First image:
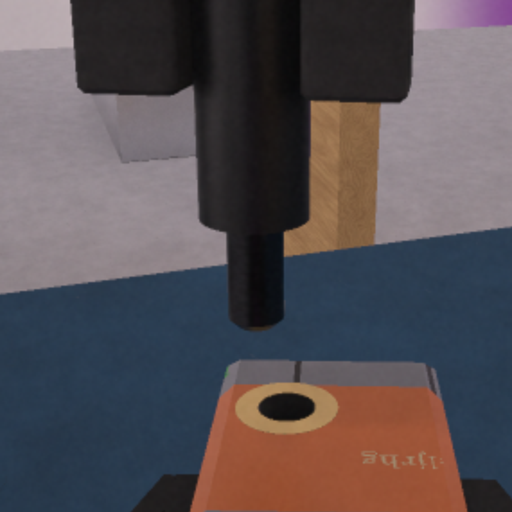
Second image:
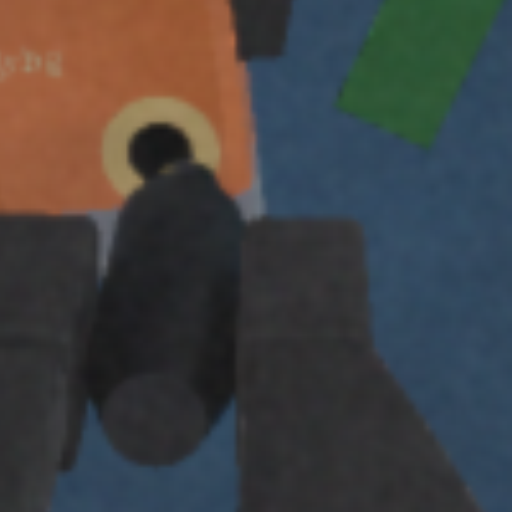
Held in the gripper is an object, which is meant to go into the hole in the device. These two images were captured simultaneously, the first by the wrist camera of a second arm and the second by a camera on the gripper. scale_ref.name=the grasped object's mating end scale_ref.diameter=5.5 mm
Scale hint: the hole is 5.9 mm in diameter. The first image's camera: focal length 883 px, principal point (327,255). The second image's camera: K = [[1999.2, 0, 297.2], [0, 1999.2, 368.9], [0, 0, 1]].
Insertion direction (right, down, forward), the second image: [0.00, -0.43, 0.90]
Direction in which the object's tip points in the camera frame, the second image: [0.00, -0.43, 0.90]
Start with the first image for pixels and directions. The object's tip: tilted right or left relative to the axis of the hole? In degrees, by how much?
0°
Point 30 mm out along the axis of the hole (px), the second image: (135,286)
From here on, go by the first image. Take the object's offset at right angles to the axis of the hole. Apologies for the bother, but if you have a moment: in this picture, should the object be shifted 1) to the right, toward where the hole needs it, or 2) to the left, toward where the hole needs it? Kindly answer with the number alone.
1
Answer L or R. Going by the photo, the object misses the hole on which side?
L
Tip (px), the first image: (256,323)
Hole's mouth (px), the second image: (160,153)
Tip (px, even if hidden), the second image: (188,187)
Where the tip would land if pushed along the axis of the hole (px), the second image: (193,150)
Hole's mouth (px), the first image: (286,407)
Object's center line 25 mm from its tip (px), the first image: (252,67)
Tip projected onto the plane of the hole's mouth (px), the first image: (258,406)
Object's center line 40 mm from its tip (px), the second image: (157,396)
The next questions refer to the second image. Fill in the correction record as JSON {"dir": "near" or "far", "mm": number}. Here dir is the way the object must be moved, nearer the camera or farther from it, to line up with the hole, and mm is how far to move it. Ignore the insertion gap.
{"dir": "far", "mm": 0.8}
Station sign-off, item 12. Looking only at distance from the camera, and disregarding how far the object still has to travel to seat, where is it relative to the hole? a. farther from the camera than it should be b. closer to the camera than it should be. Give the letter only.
b
